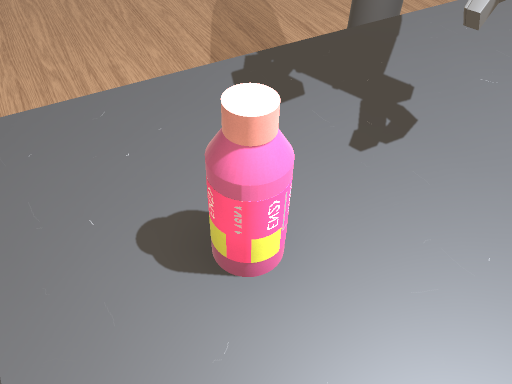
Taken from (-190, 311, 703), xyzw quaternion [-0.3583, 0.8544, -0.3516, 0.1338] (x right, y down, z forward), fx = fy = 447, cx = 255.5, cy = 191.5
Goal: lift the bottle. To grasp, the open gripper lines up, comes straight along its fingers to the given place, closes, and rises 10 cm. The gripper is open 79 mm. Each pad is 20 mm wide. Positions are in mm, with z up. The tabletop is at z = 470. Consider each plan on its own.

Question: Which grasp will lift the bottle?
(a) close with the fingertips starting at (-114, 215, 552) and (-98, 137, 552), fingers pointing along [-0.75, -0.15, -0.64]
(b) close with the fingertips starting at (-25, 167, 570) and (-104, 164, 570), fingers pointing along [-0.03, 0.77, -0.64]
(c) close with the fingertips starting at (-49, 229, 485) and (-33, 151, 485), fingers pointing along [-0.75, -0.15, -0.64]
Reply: (a)

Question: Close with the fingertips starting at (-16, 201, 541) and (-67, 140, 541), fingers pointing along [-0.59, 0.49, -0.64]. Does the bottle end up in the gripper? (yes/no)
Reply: no

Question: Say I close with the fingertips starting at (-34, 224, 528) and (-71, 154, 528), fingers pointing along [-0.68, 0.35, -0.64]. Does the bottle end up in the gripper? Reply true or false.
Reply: true

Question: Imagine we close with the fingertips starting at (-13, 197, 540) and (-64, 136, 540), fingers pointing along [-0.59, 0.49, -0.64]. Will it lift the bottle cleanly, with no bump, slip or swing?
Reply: No

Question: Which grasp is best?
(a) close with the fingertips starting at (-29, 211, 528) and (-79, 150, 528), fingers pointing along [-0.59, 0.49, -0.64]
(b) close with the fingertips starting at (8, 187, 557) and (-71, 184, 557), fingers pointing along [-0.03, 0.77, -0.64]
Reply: (a)

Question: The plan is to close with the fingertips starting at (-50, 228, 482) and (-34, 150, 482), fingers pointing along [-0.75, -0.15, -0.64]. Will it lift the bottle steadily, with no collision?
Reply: No

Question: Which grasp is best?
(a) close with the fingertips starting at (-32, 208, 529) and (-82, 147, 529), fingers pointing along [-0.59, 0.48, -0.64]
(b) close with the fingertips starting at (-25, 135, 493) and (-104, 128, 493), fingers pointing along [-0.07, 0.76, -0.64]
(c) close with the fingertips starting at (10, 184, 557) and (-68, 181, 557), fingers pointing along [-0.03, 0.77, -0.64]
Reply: (a)

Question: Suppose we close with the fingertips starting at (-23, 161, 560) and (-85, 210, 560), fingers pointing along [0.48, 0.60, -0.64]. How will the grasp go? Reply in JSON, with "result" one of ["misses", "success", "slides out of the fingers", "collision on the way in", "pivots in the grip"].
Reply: {"result": "success"}
